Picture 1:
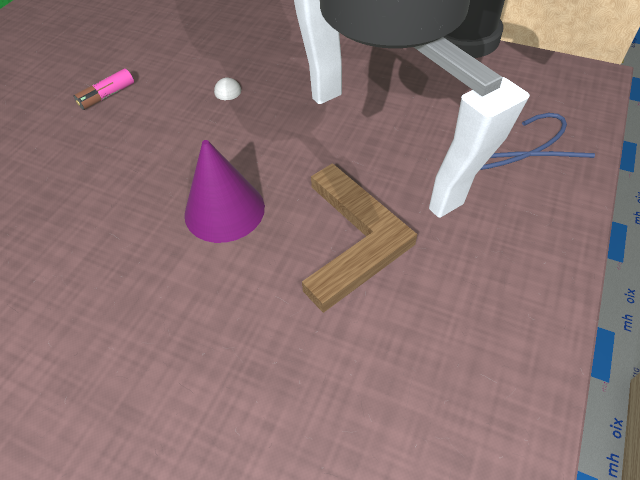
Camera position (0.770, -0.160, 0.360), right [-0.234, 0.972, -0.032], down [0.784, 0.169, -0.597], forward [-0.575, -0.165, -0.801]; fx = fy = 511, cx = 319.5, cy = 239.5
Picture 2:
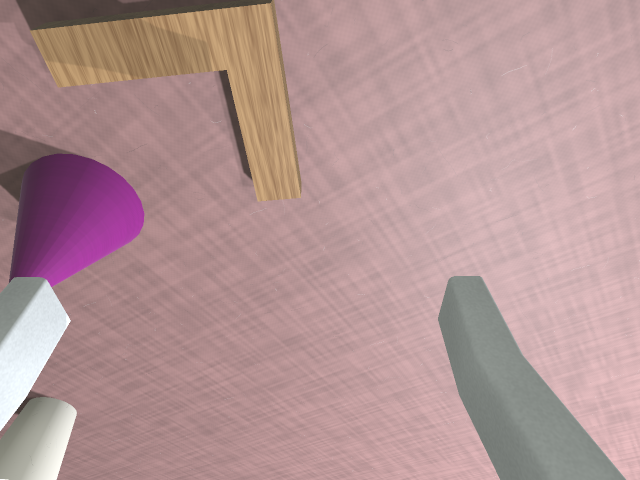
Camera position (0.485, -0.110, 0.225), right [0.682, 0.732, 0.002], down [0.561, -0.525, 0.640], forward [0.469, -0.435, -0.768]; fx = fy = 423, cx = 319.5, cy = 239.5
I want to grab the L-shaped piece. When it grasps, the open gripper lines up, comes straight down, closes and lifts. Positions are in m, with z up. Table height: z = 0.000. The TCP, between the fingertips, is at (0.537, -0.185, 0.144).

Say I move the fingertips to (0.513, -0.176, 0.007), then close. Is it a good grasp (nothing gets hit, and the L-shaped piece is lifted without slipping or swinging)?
No.

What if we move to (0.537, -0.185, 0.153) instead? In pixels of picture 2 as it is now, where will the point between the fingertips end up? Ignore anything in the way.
(247, 325)

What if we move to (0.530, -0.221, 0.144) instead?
(156, 343)

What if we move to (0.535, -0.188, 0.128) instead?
(245, 264)

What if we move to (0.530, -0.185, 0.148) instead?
(229, 298)
